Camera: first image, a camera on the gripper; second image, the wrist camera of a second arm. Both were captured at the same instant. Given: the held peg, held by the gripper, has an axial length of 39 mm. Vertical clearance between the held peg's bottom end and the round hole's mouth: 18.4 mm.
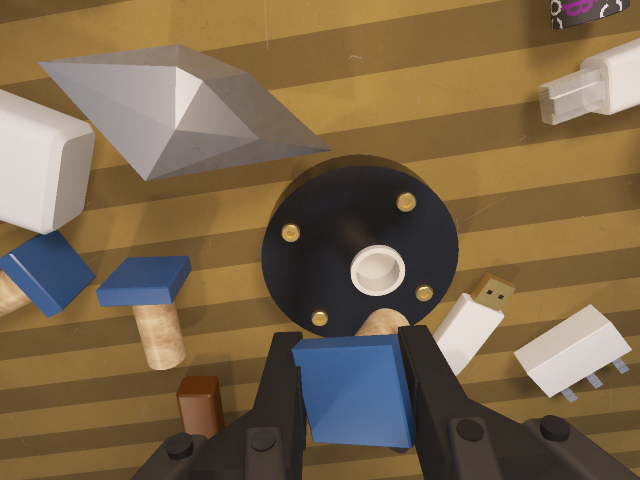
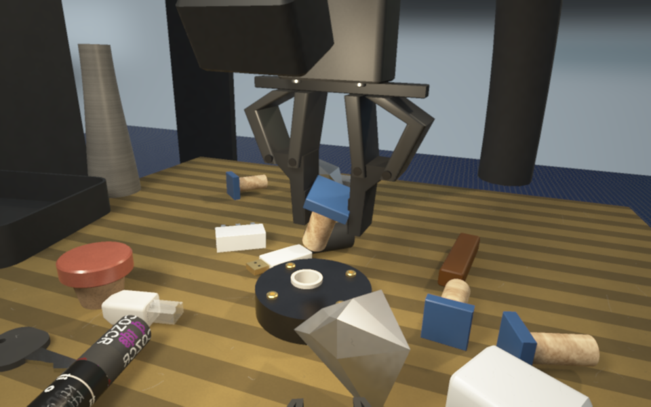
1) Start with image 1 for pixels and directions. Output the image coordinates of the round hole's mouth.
[377, 272]
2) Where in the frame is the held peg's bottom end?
[387, 330]
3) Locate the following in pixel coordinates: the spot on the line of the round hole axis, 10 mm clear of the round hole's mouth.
[382, 287]
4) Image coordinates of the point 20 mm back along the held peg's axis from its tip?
[371, 359]
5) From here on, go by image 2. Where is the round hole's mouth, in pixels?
[306, 277]
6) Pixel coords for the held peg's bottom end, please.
[314, 242]
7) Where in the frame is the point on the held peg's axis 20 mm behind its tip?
[323, 219]
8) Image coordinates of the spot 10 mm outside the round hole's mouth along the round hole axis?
[306, 262]
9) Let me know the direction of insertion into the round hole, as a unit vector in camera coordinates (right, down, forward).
[-0.03, 0.94, 0.34]
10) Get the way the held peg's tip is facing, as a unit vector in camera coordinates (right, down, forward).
[-0.28, 0.72, 0.64]
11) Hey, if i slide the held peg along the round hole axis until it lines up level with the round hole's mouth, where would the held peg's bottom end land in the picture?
[313, 269]
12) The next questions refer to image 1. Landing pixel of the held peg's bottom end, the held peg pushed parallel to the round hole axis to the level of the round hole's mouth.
[379, 298]
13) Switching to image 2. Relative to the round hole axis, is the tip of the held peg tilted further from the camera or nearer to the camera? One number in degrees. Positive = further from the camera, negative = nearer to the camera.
+22
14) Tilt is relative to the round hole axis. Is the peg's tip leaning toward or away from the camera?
It's leaning away from the camera.
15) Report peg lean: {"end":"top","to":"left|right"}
{"end":"top","to":"right"}
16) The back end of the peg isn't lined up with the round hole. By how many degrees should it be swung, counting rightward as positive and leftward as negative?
-14°
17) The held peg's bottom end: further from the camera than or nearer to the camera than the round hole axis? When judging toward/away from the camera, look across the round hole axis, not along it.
Further
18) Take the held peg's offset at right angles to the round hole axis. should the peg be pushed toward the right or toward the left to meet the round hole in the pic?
toward the left
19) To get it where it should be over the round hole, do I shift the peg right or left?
left
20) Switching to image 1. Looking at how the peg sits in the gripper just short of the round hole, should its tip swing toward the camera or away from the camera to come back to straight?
Its tip should swing 19° toward the camera.
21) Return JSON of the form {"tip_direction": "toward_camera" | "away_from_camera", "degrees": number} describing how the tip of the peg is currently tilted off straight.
{"tip_direction": "away_from_camera", "degrees": 19}
